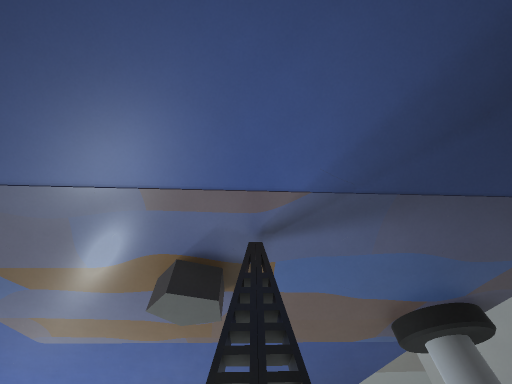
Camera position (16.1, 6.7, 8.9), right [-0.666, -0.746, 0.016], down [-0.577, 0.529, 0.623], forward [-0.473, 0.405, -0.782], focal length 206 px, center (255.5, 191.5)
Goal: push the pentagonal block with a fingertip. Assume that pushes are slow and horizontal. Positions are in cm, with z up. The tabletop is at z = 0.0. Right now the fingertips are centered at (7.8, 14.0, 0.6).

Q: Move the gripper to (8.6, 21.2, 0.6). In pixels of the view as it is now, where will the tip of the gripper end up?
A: (179, 280)

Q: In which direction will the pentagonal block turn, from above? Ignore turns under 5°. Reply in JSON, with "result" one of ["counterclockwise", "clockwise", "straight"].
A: {"result": "counterclockwise"}
